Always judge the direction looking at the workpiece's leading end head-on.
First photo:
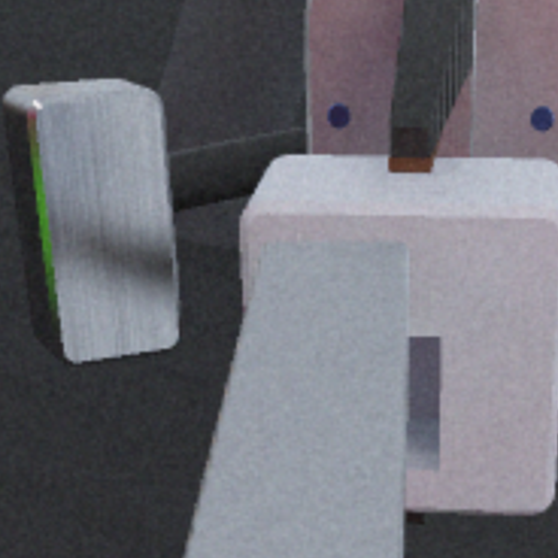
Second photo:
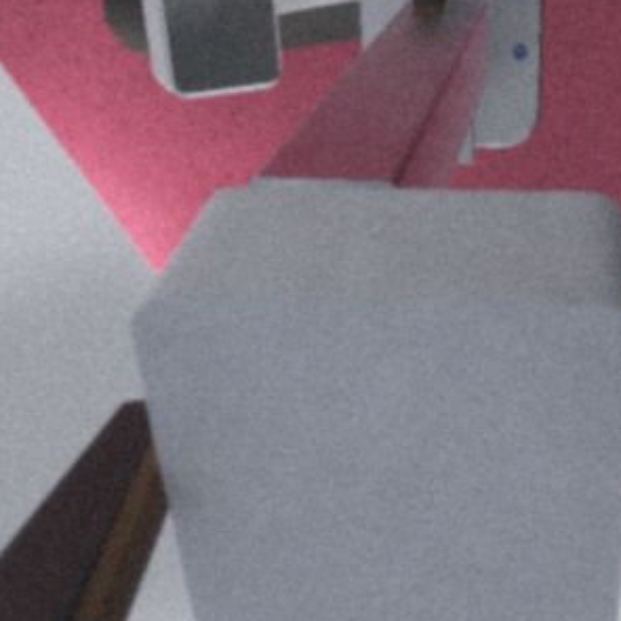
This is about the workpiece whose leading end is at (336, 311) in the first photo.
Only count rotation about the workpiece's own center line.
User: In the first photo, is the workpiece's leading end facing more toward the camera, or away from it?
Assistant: away
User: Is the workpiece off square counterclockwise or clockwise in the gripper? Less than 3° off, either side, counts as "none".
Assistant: none
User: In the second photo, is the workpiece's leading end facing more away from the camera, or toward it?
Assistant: toward
